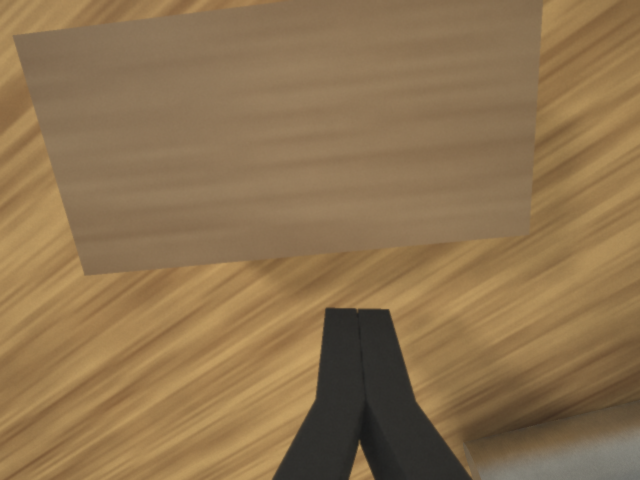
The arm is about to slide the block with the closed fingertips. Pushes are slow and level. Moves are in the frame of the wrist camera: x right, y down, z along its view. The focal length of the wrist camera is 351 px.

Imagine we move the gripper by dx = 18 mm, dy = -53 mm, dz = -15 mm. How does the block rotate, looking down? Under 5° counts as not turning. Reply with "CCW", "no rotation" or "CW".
CCW

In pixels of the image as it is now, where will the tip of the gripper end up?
(430, 147)

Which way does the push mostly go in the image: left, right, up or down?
up
